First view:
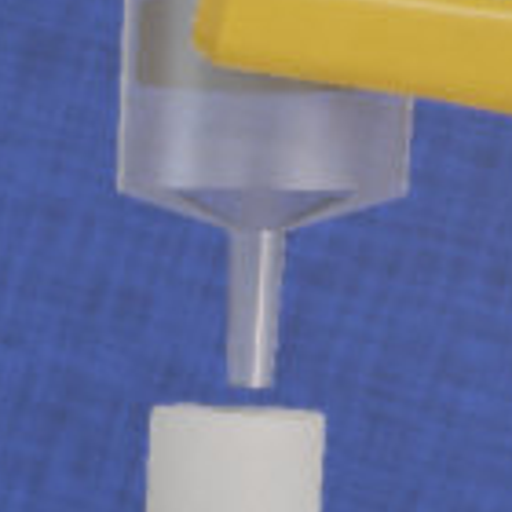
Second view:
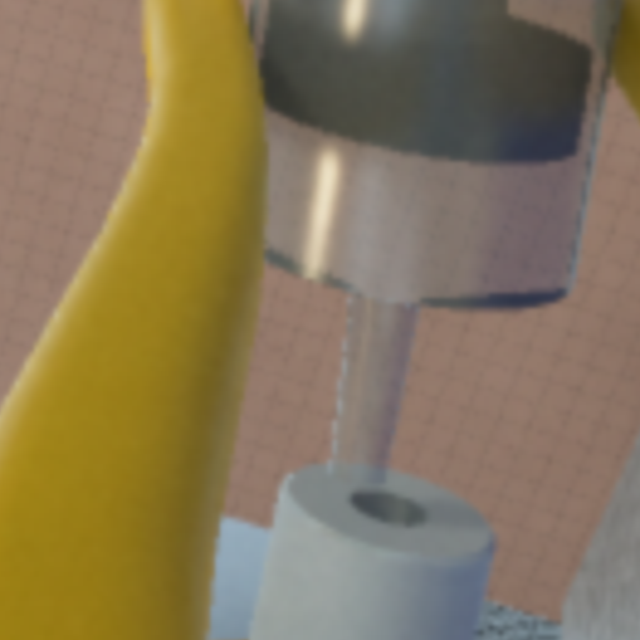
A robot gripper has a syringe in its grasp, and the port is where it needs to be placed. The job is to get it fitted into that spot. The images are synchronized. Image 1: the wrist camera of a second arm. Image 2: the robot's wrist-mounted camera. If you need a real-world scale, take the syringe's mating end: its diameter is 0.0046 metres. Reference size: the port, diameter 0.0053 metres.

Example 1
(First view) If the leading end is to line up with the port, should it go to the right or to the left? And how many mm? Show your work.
Leading end at (249, 385), port at (237, 409)
Gap along the axis ≈ 2.2 mm
Pushed straight in, it lands at (247, 411)
Its miss has a component of 10.5 px to the right
Scale that way ≈ 12.11 px/mm
Offset = 10.5 / 12.11 = 0.9 mm
Answer: Left, 0.9 mm
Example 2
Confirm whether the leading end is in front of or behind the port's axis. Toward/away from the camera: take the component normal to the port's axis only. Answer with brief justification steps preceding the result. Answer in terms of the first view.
The first view: leading end at (249, 385), port at (237, 409)
The second view: leading end at (357, 474), port at (389, 507)
Let g be the gap along the axis, d the offset away from the first view's camera, and s the offset to the right in the first view
s ≈ 0.9 mm
In the first view it looks 2.1 mm out along the axis: 1.0 g + 0.05 d = 2.1
In the second view it looks -2.4 mm across the axis (right is positive): 0.98 d + 0.22 s = -2.4
Solving: g = 2.2 mm, d = -2.7 mm
Answer: In front
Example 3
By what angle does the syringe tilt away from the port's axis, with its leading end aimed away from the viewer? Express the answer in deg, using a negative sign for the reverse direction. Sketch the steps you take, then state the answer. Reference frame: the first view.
If it were straight, the syringe would be seen about 88° from end-on
It's seen about 85° from end-on
Its back end leans 88 - 85 = 3° toward the viewer, so its leading end points away from the viewer
Answer: 3
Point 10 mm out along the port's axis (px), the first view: (243, 291)
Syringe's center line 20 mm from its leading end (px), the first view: (262, 138)
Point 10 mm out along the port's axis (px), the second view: (419, 366)
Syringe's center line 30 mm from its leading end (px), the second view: (428, 33)
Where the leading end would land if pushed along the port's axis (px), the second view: (350, 506)
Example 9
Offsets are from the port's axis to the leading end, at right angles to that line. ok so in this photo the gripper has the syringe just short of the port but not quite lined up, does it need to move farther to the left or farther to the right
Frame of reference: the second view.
farther to the right
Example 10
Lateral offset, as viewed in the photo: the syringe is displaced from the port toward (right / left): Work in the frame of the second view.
Left
